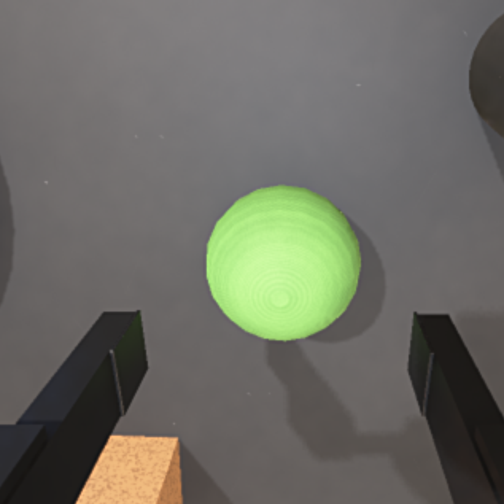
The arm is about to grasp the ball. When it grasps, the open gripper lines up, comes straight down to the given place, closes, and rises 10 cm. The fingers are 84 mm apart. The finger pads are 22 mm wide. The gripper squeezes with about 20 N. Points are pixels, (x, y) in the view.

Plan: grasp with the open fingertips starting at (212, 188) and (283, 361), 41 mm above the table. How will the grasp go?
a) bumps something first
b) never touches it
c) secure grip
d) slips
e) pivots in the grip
c
